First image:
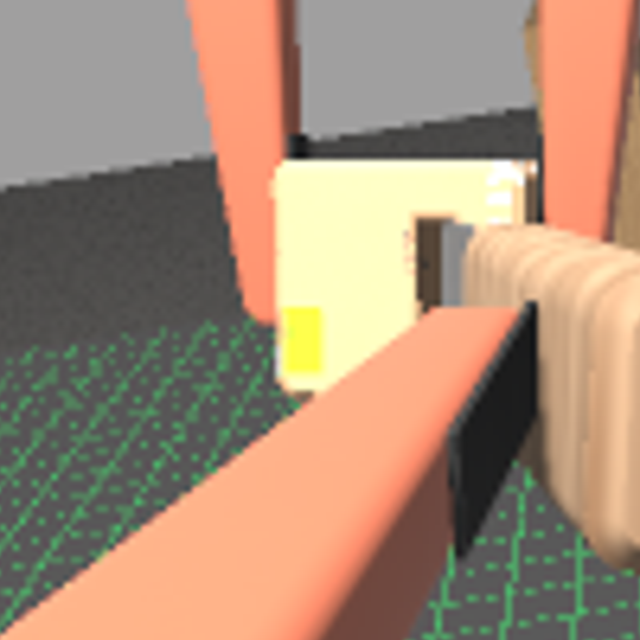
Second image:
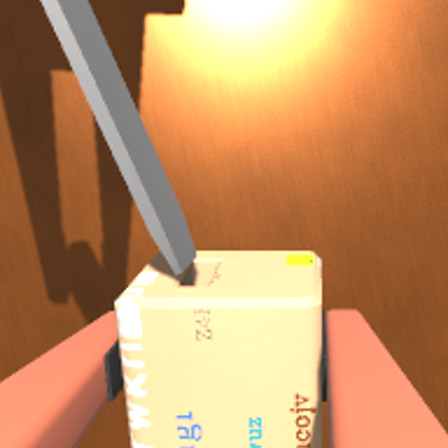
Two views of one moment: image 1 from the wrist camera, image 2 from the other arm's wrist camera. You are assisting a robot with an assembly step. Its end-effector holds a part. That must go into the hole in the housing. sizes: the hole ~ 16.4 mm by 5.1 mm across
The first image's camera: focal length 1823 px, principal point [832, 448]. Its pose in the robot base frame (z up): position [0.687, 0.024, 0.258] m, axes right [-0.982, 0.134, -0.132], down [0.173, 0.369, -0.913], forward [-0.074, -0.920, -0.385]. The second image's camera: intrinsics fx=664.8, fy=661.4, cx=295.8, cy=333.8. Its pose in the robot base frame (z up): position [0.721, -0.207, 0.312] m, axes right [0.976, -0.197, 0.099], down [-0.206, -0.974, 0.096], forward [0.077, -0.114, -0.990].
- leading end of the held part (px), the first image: [445, 272]
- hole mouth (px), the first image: [435, 283]
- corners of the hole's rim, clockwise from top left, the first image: [414, 219], [454, 219], [456, 347], [417, 347]
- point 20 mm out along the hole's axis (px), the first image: [389, 289]
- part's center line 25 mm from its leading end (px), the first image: [468, 287]
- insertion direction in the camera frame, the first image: [0.06, -0.13, 0.99]
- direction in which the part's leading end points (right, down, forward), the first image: [-0.30, -0.16, 0.94]
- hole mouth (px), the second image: [199, 271]
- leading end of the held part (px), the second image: [187, 265]
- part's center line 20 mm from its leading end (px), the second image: [136, 154]
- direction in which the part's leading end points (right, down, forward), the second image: [0.37, 0.88, 0.30]
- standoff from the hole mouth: 1.6 mm
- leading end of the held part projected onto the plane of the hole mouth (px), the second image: [187, 273]
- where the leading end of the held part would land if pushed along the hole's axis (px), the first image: [449, 272]
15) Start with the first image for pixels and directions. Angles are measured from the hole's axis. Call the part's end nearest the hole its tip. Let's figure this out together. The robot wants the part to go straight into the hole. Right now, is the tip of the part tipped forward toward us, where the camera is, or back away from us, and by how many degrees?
Back away from us, 20 degrees.
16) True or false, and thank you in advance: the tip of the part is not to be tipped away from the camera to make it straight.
True
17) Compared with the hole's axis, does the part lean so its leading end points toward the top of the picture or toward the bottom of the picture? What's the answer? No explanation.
up
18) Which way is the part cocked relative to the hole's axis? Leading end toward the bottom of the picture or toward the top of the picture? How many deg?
5° up
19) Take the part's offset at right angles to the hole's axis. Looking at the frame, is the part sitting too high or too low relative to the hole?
Too high
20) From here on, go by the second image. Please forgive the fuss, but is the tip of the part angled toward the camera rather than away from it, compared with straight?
Yes
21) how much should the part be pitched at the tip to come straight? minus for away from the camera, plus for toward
-6°
